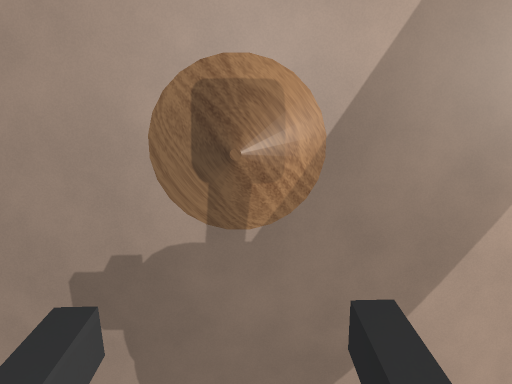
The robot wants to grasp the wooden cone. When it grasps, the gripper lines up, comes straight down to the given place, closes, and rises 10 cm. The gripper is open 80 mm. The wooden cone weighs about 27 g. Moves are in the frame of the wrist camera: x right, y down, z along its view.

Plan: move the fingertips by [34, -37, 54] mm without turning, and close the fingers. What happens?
A finger hits the wooden cone on the way in.
